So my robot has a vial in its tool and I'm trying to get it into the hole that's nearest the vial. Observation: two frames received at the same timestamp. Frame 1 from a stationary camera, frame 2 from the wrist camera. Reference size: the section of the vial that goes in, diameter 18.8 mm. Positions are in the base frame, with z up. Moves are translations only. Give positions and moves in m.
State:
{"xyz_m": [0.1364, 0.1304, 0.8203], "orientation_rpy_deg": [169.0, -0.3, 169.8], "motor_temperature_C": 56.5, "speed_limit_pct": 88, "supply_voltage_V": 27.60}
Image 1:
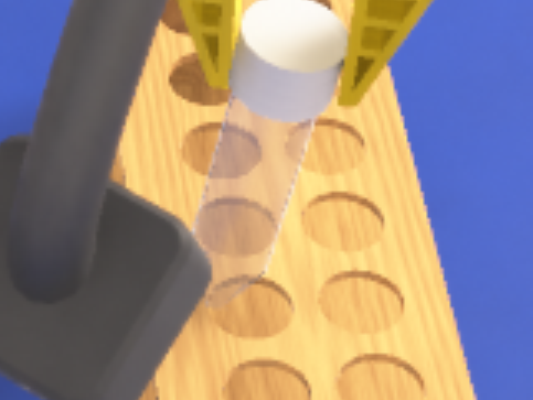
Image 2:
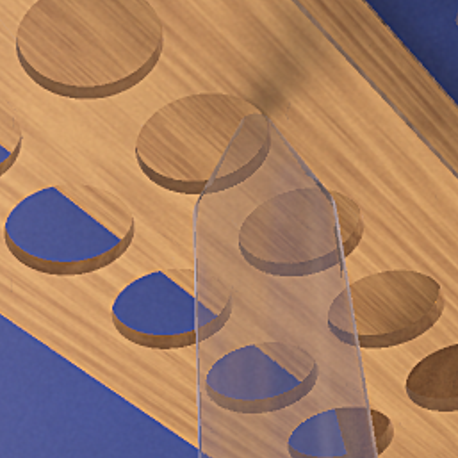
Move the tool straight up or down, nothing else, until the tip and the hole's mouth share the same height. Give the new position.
[0.1364, 0.1304, 0.8188]
